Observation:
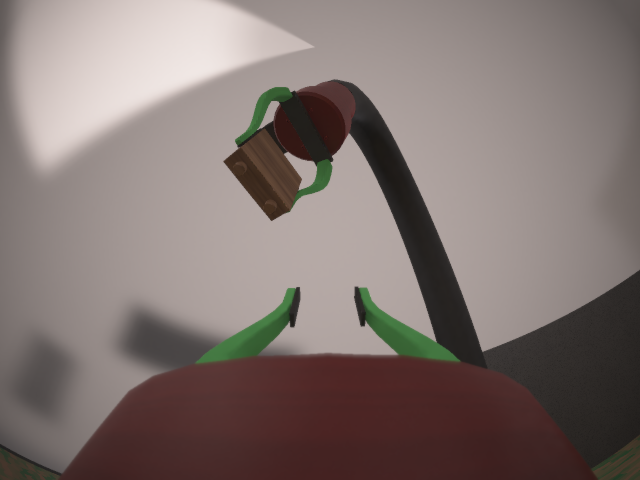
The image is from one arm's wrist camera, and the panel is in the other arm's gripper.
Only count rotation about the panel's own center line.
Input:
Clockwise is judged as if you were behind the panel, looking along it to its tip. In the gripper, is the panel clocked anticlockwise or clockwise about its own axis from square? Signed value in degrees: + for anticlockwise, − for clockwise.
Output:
-6
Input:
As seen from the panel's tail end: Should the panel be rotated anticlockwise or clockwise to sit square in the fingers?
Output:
Anticlockwise
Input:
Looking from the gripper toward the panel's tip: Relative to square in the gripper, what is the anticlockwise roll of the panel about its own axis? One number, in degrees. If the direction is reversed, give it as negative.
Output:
-6
